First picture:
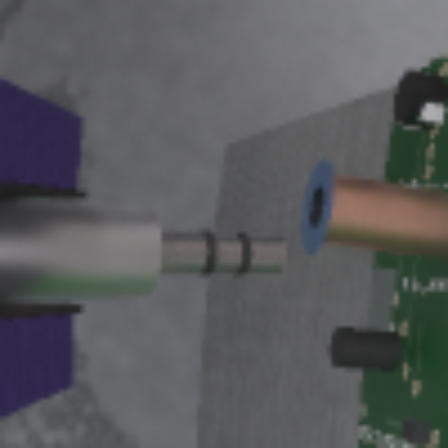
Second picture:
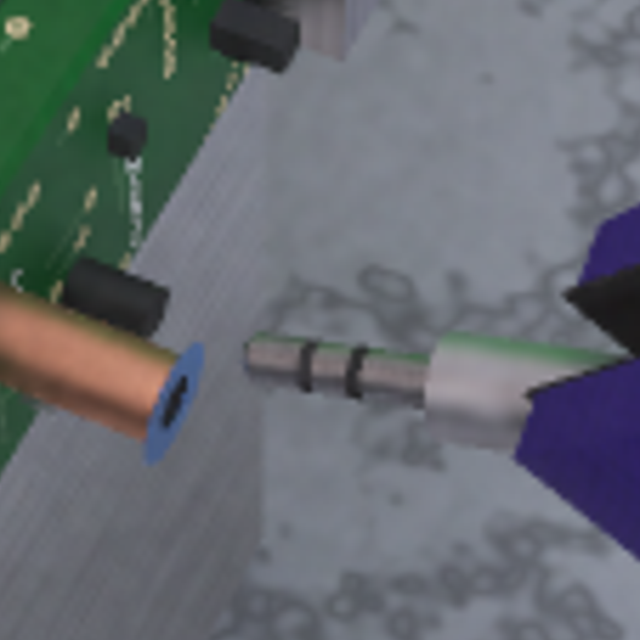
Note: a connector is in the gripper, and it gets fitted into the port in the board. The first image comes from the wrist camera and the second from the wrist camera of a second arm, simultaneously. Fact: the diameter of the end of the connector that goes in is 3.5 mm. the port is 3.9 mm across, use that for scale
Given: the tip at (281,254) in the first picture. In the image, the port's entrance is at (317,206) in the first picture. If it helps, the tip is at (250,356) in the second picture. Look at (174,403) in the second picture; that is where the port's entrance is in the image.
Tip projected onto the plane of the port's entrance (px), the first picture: (315,258)
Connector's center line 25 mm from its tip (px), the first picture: (19,251)
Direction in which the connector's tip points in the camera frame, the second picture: [-0.92, -0.09, 0.39]
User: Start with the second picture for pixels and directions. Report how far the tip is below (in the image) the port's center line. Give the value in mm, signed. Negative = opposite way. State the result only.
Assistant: -4.7
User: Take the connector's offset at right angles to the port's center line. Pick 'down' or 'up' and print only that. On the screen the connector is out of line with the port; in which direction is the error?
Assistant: up
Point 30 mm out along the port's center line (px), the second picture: (597,576)
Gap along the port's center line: 3.3 mm
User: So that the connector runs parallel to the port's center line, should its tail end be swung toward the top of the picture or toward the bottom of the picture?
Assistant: Down
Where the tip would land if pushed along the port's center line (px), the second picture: (204,338)
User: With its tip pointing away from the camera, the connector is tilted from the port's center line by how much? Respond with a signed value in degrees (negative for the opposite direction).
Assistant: 12
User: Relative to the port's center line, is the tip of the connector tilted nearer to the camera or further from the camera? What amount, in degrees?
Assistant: Further, 12°
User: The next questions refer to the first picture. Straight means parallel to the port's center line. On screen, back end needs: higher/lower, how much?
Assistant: Higher, 4°
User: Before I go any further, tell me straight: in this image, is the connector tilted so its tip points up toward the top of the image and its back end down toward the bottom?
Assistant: Yes
